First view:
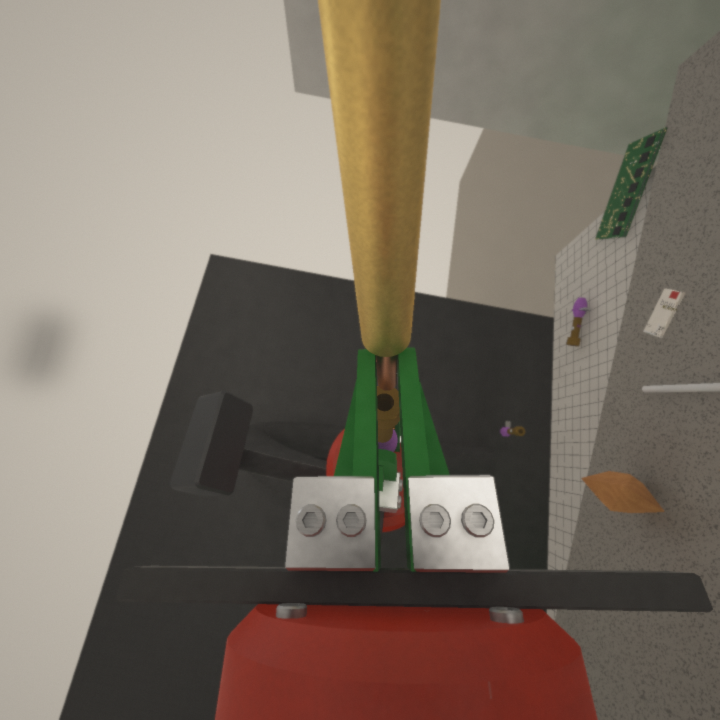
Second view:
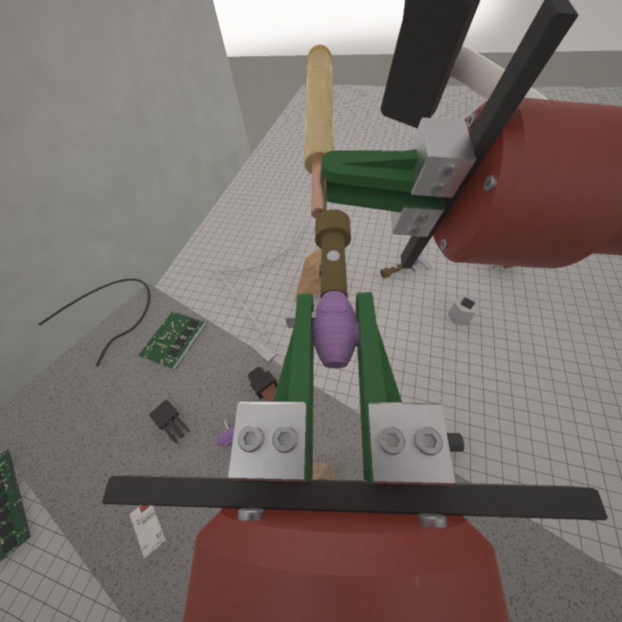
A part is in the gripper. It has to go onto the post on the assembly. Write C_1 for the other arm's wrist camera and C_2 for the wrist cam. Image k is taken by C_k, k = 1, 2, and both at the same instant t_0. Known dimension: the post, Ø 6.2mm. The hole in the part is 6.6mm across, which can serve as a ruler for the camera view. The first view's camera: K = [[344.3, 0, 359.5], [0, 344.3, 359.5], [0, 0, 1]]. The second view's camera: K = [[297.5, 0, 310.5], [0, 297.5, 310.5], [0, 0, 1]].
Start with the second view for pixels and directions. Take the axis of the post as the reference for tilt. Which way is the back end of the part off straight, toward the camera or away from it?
Toward the camera, by 2.5°.

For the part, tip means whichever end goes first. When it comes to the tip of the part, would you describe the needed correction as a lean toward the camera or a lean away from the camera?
Toward

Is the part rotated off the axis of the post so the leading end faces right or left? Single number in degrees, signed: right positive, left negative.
0.1
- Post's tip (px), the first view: (387,382)
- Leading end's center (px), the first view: (384,402)
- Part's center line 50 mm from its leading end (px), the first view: (381,444)
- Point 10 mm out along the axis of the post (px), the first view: (387,395)
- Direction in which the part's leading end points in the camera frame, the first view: [-0.03, -0.50, -0.87]
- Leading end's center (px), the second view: (332,222)
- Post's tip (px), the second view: (318,214)
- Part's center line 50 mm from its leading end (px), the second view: (335,347)
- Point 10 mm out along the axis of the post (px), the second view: (318,235)
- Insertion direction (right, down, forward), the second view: [0.01, -0.91, 0.42]
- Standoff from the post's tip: 4.5 mm
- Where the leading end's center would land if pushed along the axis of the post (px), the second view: (332,212)
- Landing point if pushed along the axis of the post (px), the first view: (384,396)

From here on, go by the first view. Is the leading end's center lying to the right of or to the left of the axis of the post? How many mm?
Left, 1.1 mm

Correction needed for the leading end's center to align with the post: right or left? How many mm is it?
Right, 1.1 mm
